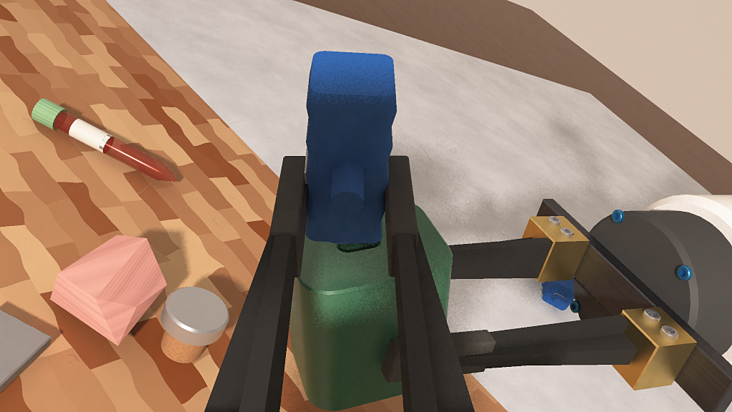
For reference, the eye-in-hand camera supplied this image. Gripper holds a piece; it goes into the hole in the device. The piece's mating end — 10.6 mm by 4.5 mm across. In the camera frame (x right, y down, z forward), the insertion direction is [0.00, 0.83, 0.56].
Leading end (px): [343, 238]
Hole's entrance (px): [358, 242]
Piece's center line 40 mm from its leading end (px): [350, 111]
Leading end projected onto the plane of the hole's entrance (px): [343, 263]

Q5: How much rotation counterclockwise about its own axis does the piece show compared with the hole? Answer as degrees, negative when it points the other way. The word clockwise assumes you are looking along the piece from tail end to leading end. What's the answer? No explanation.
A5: -17.3

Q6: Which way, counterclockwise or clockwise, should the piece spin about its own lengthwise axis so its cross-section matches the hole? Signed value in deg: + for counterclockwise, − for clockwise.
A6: 17.3

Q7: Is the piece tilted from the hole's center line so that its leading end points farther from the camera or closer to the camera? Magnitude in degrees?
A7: Farther, 9.3°

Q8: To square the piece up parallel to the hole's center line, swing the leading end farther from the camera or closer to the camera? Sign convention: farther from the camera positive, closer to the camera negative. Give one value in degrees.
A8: -9.3

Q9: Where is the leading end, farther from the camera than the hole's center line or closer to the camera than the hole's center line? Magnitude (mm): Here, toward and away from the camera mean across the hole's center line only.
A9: Closer, 9 mm

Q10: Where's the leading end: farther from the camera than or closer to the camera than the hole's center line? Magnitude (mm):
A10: Closer, 9 mm

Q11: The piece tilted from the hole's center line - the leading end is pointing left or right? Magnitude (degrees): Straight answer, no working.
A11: Left, 3.3°

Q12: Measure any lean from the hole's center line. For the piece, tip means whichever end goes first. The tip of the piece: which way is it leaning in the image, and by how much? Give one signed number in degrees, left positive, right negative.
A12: 3.3°

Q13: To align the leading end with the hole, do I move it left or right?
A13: Right

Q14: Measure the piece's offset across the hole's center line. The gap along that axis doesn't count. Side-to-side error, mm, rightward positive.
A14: -4 mm
